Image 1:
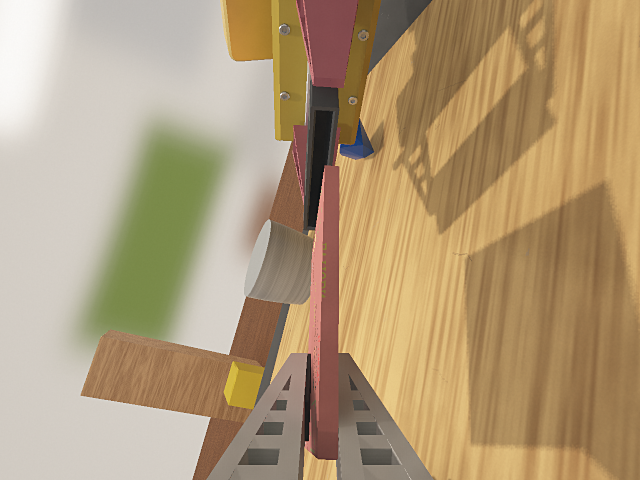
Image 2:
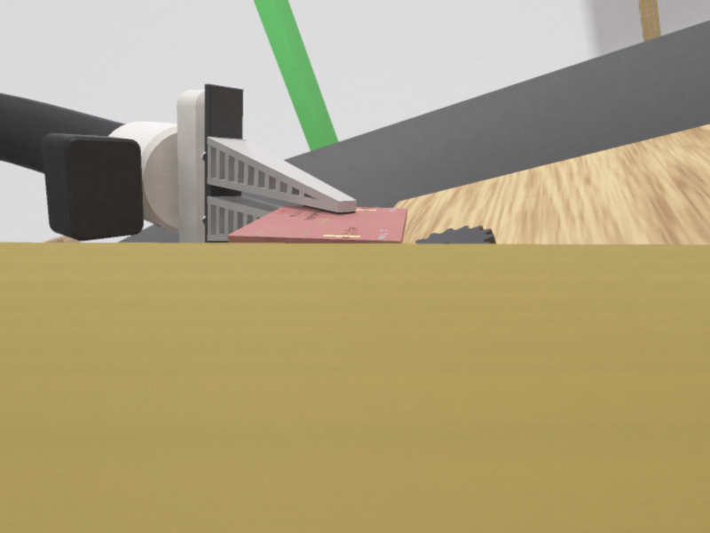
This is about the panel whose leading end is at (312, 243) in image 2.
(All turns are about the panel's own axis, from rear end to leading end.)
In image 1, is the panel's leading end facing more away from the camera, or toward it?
Away

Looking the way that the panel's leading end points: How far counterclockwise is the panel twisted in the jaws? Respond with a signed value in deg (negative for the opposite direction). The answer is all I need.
-4

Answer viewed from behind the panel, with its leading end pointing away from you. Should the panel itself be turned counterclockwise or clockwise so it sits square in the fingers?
Counterclockwise
